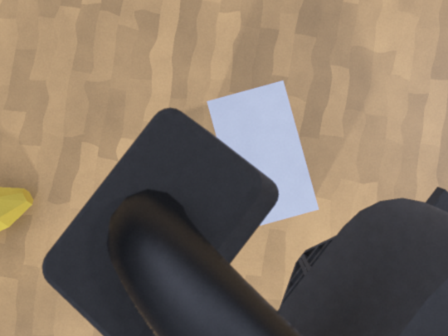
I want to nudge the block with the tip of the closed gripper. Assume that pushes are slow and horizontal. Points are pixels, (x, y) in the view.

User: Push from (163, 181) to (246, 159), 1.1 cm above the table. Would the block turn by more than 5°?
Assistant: No.
